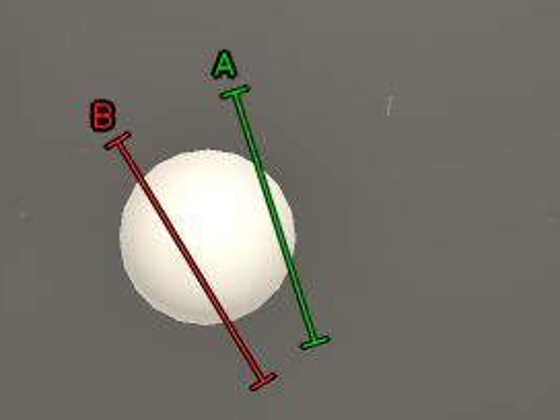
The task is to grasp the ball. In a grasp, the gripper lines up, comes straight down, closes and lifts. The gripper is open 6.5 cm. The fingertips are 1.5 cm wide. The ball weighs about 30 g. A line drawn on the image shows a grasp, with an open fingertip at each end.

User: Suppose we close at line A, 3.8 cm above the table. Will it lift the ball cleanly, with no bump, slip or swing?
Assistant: No.
